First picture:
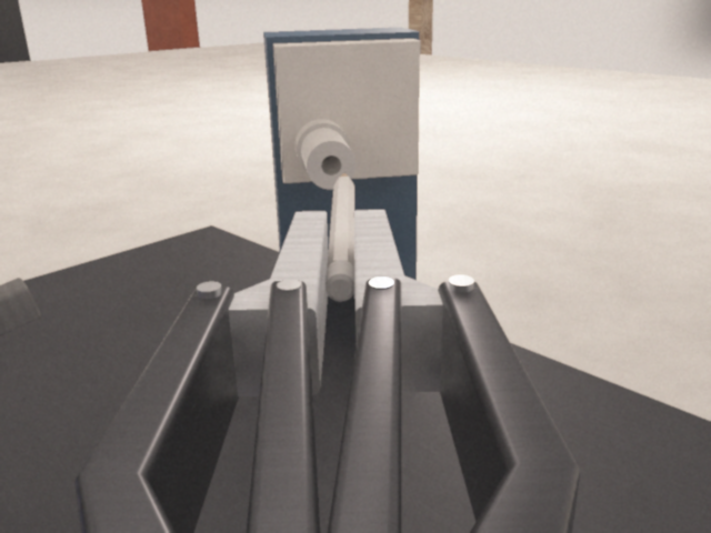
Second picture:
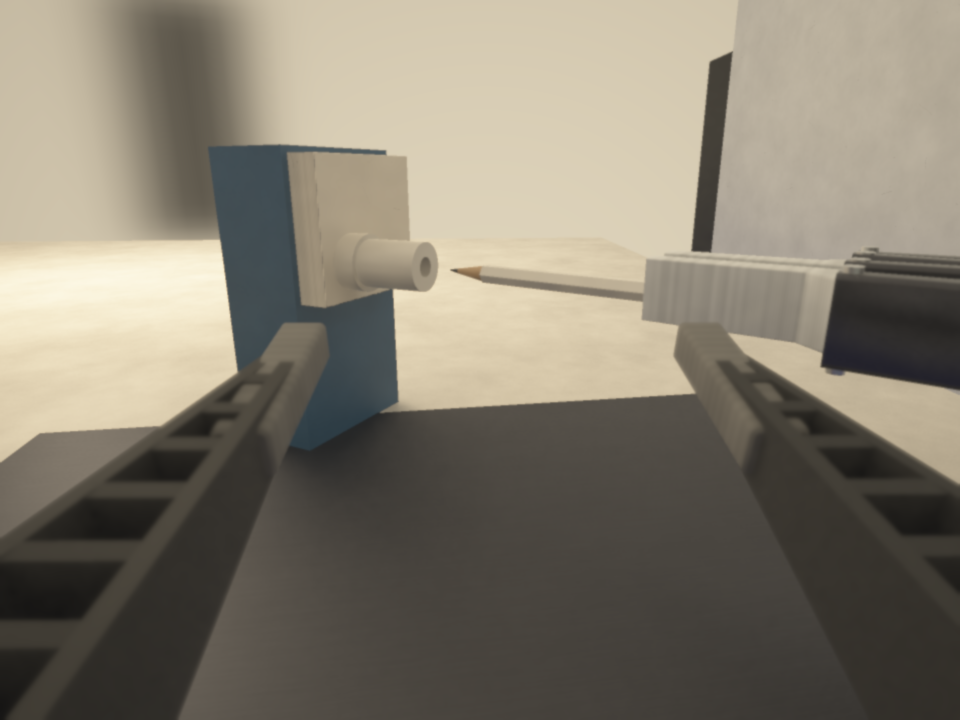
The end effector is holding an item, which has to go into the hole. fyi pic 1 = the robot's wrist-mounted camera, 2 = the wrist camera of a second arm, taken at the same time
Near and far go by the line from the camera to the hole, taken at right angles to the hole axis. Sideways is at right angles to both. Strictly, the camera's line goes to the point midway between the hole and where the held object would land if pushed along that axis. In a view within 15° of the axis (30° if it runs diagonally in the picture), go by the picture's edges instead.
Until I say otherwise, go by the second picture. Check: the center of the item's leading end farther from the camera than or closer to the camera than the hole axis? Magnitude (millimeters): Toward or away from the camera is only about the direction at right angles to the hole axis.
4.0 mm farther
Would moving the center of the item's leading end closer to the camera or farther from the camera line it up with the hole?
Closer
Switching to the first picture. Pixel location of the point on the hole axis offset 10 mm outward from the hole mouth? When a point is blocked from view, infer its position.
(334, 171)
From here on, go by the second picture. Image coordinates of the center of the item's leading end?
(450, 270)
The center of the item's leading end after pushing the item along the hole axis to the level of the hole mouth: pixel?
(430, 268)
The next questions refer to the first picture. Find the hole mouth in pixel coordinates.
(331, 165)
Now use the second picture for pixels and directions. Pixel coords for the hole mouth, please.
(425, 267)
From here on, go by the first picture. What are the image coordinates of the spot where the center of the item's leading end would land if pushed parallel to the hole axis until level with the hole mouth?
(341, 167)
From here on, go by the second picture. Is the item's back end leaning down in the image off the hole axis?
Yes
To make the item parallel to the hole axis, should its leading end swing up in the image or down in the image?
Down
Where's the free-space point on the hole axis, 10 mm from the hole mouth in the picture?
(447, 268)
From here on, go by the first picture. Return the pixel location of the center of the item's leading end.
(344, 173)
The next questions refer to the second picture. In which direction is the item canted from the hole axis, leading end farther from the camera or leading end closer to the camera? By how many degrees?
8.5° farther
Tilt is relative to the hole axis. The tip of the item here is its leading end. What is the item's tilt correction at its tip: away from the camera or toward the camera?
The tip needs 8.5° toward the camera.
